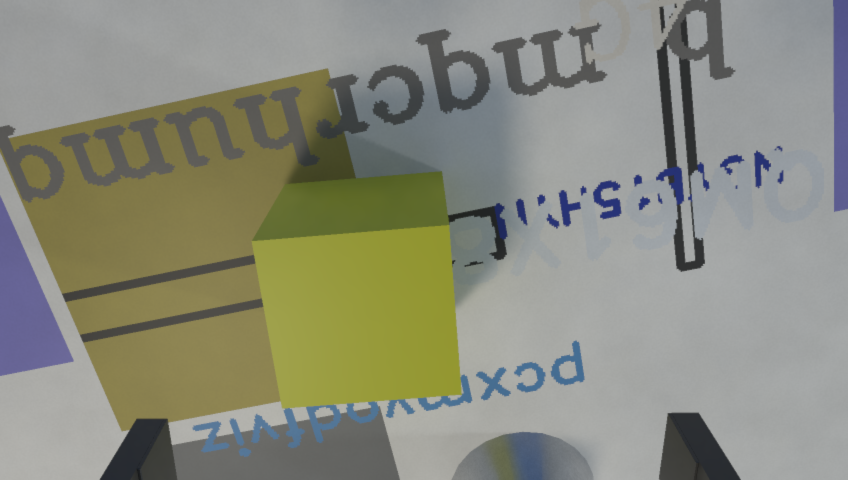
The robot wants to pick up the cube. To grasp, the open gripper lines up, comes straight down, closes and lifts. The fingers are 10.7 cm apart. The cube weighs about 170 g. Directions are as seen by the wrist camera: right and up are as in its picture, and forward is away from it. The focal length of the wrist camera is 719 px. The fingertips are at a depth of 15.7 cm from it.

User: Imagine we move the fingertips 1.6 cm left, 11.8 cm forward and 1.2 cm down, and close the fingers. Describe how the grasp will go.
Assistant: The fingers miss it, and close on air.
